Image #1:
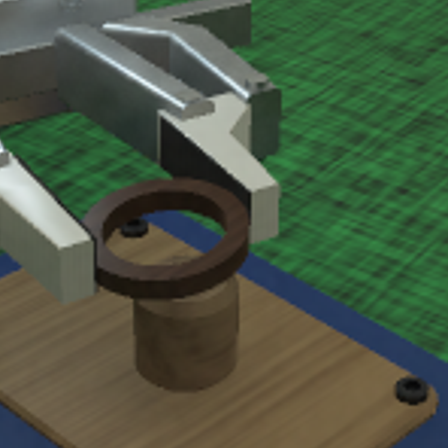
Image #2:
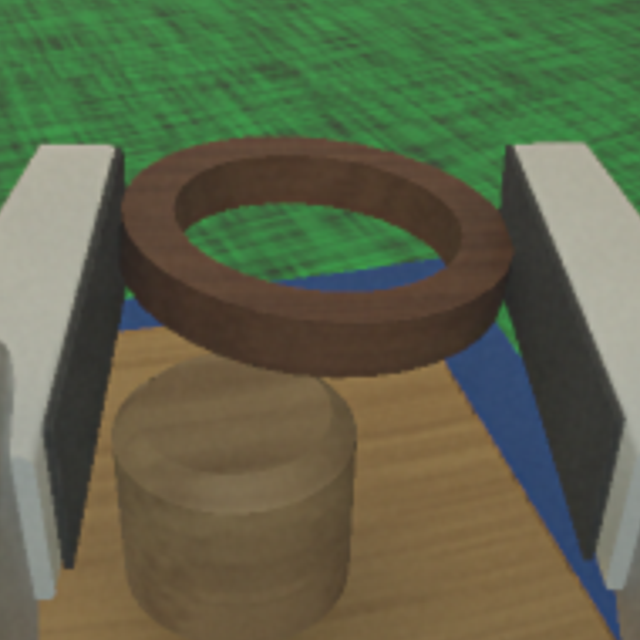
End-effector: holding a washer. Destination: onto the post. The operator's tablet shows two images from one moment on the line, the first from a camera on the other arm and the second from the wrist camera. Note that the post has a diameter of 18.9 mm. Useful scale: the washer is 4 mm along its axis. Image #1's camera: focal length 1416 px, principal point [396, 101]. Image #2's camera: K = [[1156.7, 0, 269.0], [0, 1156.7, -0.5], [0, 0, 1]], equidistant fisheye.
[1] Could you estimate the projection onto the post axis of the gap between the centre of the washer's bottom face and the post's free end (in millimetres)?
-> 10 mm
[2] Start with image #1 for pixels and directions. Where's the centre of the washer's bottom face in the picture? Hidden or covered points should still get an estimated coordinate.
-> [166, 247]
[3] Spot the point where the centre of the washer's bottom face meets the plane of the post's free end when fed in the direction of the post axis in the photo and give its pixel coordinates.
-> [167, 298]
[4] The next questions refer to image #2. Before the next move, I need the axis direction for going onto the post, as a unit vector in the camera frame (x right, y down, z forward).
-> [0.00, 0.94, 0.33]
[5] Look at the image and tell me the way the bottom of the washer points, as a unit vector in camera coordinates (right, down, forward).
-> [-0.10, 0.95, 0.29]
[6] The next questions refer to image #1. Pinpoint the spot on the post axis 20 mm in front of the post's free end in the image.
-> [186, 180]
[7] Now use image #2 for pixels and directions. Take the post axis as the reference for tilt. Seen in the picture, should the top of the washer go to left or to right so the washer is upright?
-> left
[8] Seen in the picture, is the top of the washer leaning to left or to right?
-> right
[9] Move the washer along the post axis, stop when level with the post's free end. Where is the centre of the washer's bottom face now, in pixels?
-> [309, 378]
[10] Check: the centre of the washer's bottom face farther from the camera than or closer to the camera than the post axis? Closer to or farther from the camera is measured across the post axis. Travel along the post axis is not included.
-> Farther
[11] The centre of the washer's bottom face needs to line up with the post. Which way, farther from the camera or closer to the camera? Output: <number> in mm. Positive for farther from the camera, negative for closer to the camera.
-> -4
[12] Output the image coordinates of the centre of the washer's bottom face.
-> [312, 268]
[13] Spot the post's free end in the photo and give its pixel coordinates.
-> [233, 409]
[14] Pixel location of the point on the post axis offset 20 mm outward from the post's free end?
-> [229, 180]
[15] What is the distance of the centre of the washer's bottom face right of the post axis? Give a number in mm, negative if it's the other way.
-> 6
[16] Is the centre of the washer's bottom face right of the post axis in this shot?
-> Yes
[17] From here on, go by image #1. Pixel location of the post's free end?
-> [186, 278]
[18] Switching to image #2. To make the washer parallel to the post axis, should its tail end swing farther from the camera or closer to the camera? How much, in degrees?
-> Closer, 3 deg
